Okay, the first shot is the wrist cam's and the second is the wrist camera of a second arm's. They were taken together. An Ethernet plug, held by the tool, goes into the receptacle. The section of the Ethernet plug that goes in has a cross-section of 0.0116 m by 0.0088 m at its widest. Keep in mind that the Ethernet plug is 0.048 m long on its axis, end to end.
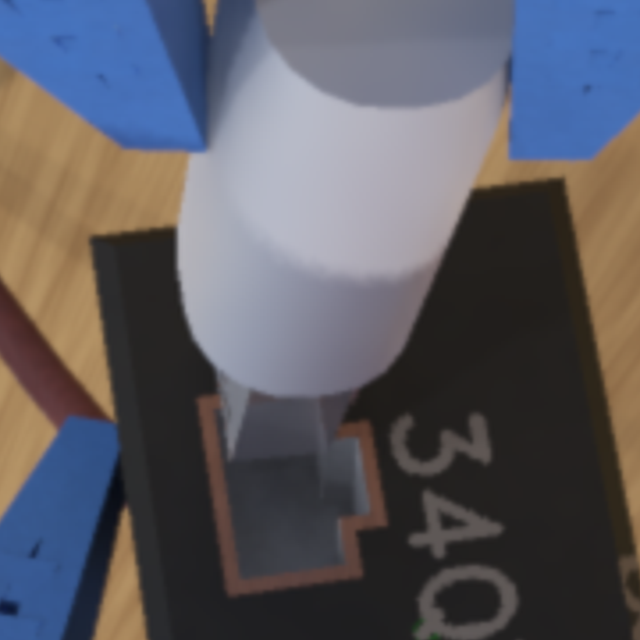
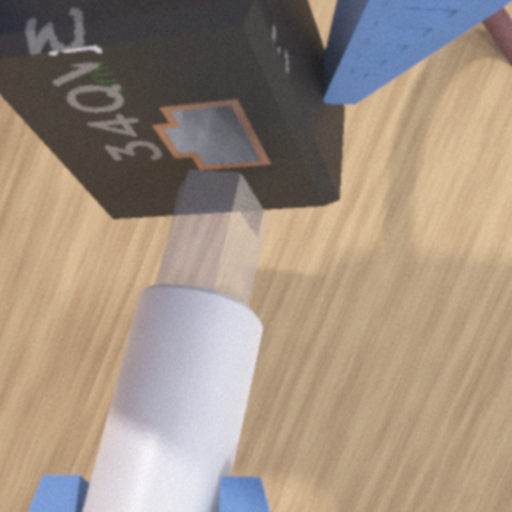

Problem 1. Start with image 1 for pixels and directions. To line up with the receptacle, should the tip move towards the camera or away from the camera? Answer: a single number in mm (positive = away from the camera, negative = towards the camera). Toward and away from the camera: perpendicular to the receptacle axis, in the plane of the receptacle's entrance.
-6.4
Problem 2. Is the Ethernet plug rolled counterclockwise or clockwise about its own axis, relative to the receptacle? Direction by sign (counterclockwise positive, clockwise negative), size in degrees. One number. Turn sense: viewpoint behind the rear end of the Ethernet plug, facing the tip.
0
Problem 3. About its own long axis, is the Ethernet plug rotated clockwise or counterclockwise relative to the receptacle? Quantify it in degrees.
0°
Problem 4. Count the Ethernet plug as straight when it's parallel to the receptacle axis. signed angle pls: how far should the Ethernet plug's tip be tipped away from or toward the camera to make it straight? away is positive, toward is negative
+2°
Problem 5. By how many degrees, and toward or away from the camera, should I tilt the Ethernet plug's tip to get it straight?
2 degrees, away from the camera.
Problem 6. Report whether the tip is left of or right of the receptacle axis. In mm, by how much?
0.6 mm left
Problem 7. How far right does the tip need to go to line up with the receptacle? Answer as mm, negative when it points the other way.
+0.6
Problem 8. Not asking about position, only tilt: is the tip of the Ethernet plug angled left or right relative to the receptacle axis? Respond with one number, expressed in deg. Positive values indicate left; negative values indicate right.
+7
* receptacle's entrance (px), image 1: x=279, y=486
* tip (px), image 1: x=266, y=376
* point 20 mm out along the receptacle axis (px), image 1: x=275, y=382
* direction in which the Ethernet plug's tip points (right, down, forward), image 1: [-0.21, 0.26, 0.94]
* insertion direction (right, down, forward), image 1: [-0.08, 0.23, 0.97]
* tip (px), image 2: x=229, y=192
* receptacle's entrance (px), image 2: x=217, y=136
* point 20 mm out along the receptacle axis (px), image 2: x=199, y=294
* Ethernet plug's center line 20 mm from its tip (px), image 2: x=192, y=347
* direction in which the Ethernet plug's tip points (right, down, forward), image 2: [0.23, -0.93, 0.29]
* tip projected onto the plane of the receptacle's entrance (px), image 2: x=232, y=164
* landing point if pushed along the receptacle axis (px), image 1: x=267, y=397
